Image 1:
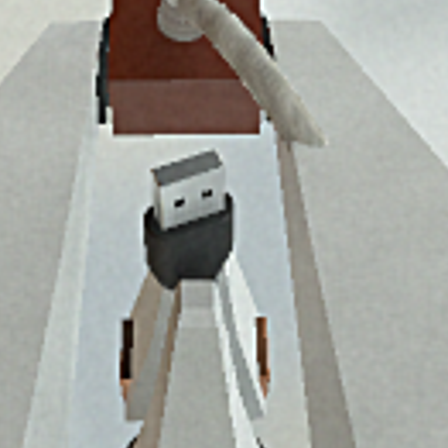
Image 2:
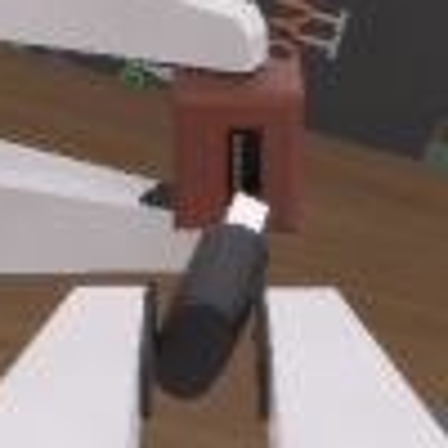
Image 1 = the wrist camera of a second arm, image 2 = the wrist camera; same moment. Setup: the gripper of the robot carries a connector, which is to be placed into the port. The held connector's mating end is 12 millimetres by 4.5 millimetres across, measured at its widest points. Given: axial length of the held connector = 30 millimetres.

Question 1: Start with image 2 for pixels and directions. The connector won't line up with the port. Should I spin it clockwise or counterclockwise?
Spin it 21° counterclockwise.
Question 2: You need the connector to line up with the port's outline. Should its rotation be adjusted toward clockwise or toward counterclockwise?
It should be adjusted toward counterclockwise.
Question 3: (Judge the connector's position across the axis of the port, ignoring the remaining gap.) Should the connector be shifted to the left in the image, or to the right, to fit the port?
It should be shifted to the right.
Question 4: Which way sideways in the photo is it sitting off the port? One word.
left
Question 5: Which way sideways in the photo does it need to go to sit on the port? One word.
right
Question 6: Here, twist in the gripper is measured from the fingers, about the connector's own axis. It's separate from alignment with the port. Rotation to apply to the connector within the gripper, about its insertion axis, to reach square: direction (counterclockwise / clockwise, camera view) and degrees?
counterclockwise, 21°
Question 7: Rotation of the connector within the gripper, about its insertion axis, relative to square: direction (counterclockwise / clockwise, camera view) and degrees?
clockwise, 21°
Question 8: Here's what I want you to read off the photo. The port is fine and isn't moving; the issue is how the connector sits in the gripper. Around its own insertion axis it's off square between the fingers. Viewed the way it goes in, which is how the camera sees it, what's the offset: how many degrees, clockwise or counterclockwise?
21 degrees clockwise
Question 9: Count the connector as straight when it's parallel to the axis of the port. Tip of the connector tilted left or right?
Right
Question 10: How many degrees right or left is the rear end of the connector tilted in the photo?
10° left.
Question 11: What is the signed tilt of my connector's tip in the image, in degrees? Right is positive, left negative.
10°
